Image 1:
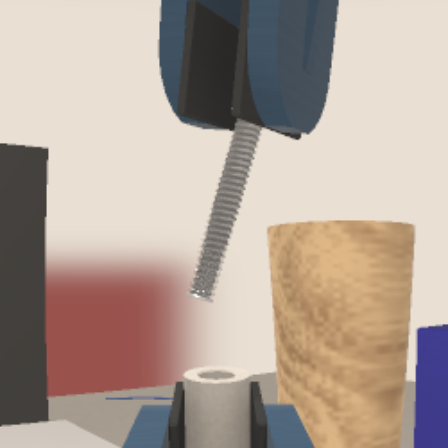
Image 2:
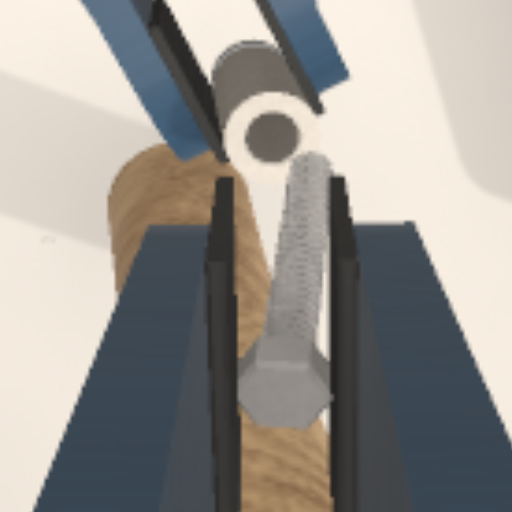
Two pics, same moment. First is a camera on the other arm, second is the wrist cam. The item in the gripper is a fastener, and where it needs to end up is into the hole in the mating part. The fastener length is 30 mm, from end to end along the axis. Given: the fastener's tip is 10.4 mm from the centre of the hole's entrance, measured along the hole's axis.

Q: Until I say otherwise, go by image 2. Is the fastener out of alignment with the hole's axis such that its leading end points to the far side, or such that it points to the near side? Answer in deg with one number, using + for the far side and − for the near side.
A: -9

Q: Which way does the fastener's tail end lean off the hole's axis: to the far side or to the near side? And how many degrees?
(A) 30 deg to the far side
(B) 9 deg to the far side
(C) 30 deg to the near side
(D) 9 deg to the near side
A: B
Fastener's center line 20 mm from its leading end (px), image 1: x=238, y=161
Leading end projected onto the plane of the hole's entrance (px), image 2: x=297, y=135

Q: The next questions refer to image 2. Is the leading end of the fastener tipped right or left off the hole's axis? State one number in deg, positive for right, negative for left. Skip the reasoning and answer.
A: 15
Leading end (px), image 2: x=311, y=169

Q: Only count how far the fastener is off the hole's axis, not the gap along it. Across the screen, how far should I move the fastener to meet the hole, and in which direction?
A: 2.4 mm to the left

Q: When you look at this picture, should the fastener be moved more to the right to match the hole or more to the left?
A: left
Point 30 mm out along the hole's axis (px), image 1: x=215, y=154
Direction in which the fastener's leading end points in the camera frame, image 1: [-0.27, 0.96, -0.07]
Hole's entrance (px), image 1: x=217, y=374
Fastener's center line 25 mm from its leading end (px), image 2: x=287, y=352
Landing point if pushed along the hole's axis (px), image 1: x=200, y=372
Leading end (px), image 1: x=199, y=299
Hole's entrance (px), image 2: x=272, y=138
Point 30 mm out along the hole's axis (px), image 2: x=314, y=257
